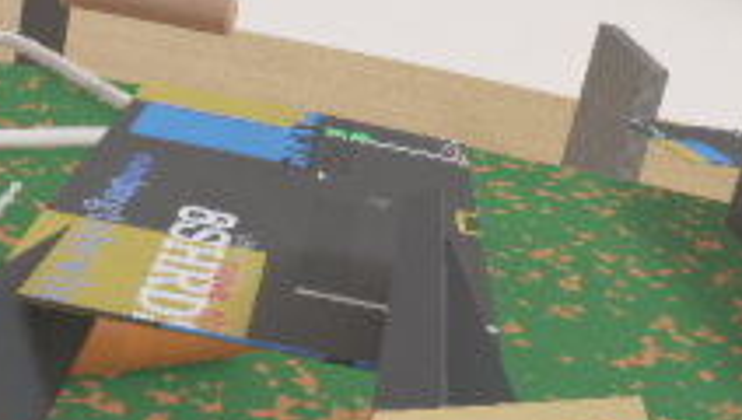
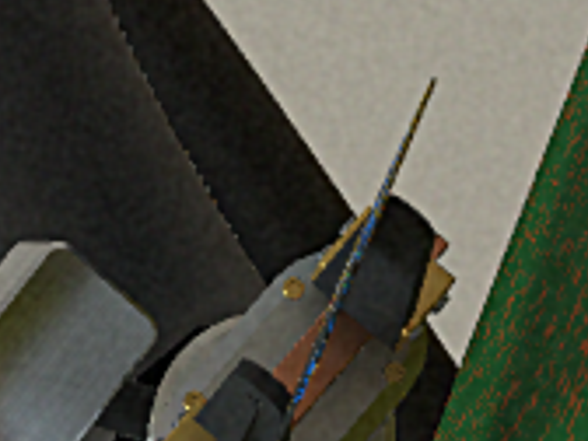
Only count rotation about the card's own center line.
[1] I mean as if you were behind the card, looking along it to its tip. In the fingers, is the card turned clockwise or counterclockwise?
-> Clockwise

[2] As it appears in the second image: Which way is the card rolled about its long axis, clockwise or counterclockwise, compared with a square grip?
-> Counterclockwise

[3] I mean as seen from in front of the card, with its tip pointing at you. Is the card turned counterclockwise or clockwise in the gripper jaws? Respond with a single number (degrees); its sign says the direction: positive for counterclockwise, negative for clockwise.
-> 17
